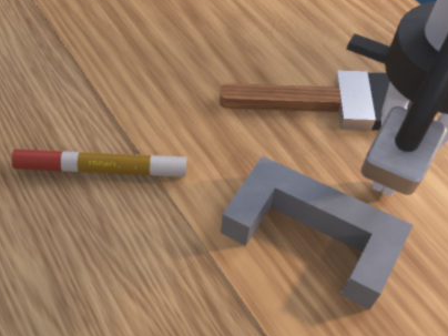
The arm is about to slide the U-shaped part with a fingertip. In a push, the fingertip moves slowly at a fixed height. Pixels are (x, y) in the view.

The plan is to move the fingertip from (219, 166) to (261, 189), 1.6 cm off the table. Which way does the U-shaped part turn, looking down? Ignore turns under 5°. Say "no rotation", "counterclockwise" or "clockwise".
no rotation
